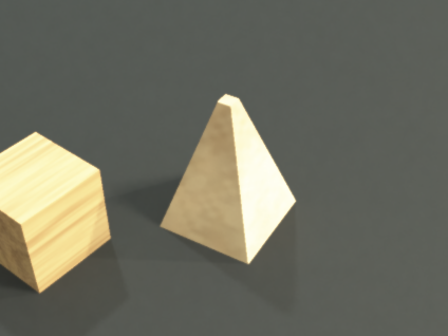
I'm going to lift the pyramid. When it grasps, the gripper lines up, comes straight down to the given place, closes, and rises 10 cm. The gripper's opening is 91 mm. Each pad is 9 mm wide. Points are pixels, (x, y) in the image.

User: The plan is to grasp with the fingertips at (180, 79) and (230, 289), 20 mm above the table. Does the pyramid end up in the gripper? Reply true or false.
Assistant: false
